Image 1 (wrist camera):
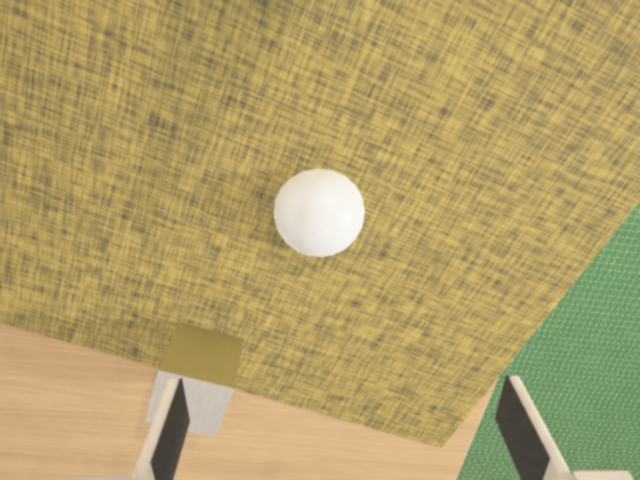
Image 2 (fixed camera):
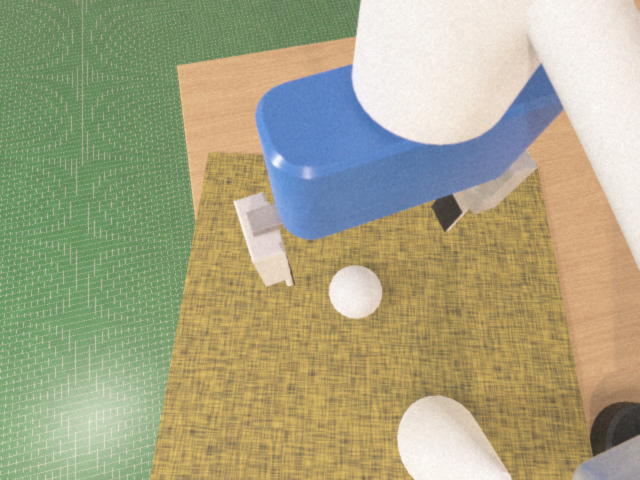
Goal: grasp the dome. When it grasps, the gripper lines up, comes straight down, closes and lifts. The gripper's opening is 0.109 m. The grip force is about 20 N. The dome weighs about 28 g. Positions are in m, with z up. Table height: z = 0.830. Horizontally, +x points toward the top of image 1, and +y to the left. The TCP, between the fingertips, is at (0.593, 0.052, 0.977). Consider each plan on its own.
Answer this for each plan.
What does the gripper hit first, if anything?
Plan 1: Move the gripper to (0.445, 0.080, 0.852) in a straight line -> The steel cube
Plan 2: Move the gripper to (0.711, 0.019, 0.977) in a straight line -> Nothing
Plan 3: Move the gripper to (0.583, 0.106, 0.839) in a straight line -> The dome
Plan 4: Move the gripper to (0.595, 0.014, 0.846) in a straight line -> The dome
